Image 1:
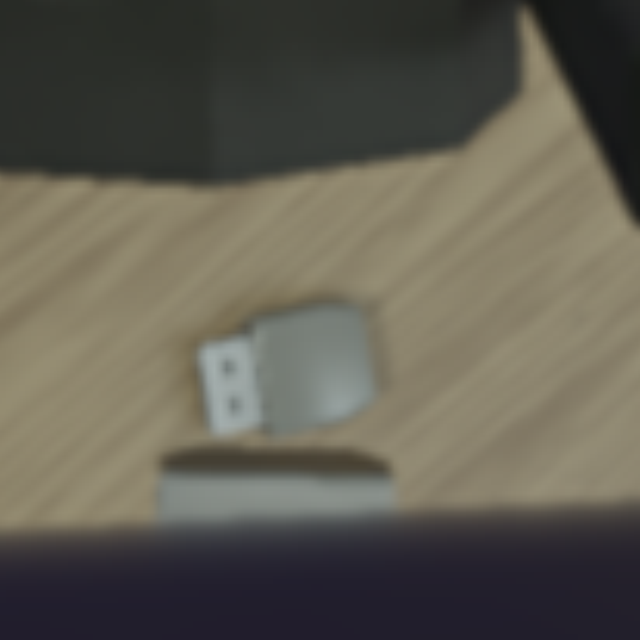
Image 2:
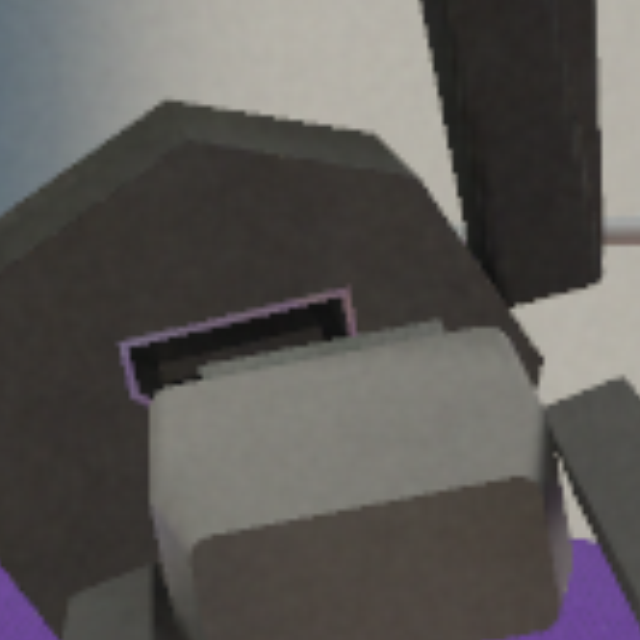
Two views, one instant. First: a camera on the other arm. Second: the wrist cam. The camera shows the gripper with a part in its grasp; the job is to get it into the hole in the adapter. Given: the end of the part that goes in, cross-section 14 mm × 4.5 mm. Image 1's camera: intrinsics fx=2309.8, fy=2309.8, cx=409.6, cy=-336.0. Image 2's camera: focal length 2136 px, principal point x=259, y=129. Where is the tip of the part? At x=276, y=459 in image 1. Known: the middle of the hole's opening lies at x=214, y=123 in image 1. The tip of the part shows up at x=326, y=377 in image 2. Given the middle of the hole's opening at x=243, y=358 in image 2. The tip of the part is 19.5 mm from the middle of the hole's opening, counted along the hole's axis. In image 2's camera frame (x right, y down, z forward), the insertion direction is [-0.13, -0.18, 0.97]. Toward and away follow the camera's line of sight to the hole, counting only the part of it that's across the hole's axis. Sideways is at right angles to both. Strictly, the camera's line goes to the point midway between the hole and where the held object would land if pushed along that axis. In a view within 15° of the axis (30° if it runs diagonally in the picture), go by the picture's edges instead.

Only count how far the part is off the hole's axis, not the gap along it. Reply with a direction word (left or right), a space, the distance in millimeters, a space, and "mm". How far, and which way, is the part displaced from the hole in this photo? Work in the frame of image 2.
right 4 mm
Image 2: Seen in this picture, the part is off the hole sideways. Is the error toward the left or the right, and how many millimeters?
Toward the right, 4 mm
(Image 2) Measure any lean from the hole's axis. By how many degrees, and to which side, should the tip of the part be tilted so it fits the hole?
5° to the left
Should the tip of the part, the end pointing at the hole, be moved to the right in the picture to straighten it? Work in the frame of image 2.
No
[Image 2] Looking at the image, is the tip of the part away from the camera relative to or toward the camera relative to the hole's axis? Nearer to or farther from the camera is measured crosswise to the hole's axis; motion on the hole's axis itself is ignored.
toward
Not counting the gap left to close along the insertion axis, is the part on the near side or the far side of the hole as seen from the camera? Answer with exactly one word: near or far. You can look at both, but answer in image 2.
near
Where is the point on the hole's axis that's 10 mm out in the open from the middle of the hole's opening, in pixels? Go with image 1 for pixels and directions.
x=217, y=285
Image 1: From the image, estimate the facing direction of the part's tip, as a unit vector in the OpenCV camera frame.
[0.08, -1.00, -0.05]
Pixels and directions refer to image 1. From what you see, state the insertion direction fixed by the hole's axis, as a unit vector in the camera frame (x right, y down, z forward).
[-0.01, -1.00, -0.04]
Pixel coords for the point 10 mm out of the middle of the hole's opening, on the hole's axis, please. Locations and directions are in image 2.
x=263, y=403
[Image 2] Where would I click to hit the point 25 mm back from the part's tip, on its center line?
x=370, y=558
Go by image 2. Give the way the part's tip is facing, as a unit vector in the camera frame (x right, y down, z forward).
[-0.05, -0.22, 0.97]
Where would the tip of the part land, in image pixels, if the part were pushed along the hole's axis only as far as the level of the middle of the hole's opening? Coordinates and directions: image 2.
x=278, y=291
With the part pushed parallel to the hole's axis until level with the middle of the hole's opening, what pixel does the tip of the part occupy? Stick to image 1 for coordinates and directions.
x=271, y=136
